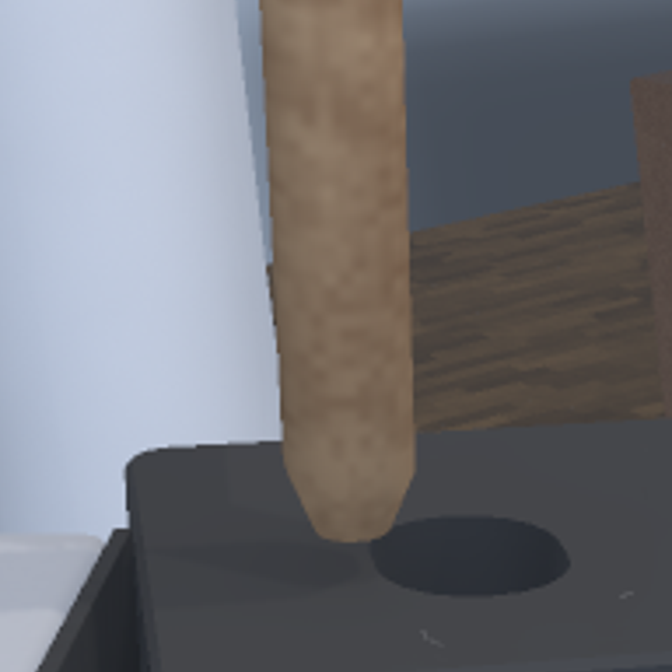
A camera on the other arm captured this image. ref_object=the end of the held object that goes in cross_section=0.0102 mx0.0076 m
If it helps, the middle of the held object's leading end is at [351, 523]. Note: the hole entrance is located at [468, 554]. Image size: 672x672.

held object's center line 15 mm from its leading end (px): [341, 282]
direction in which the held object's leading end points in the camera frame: [0.01, 0.93, 0.38]
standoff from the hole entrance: 2.6 mm
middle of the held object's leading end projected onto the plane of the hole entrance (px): [352, 564]
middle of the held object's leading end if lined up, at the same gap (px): [468, 513]

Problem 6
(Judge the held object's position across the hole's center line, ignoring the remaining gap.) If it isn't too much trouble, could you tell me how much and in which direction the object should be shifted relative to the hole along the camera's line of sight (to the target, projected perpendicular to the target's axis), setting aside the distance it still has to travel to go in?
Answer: 1.5 mm away from the camera

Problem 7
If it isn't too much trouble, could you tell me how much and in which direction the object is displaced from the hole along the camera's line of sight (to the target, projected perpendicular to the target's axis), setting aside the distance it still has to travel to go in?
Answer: 1.5 mm toward the camera

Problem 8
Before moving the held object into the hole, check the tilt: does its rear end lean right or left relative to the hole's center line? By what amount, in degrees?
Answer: left, 1°

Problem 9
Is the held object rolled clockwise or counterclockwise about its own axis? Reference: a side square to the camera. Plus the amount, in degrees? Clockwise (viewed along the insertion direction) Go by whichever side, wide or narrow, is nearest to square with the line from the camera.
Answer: counterclockwise, 7°

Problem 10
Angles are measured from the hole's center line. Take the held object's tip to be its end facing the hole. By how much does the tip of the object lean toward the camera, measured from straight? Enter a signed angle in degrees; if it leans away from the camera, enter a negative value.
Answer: -2°
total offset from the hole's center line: 7.3 mm
